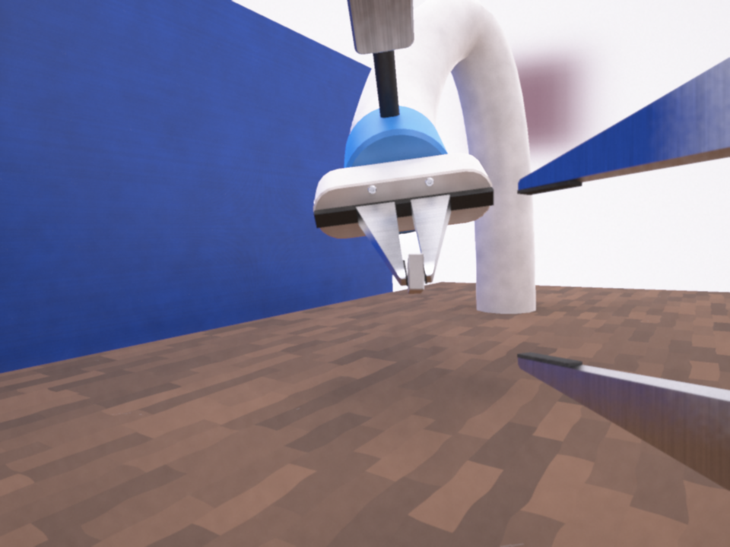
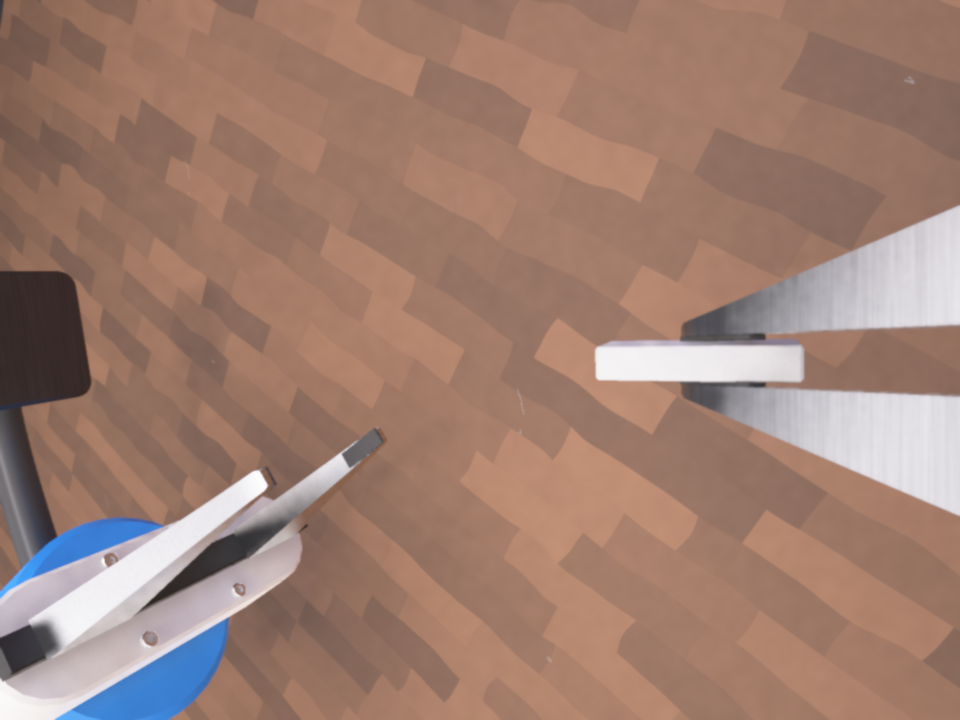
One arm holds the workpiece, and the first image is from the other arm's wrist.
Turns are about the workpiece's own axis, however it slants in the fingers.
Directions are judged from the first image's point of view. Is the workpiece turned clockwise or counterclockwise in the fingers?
Clockwise
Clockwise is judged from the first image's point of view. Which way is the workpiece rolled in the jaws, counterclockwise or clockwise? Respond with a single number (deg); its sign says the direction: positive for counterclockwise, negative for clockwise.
-5.9
